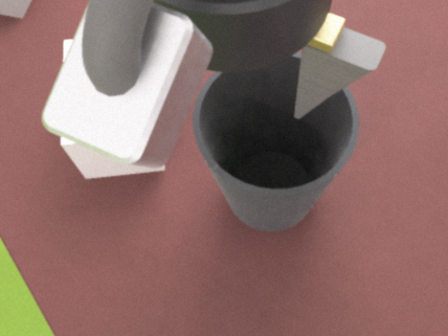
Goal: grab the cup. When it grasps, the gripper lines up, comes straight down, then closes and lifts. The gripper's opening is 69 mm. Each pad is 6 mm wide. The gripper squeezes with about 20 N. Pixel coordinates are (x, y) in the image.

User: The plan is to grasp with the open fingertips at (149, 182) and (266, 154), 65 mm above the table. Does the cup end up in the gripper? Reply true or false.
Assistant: true
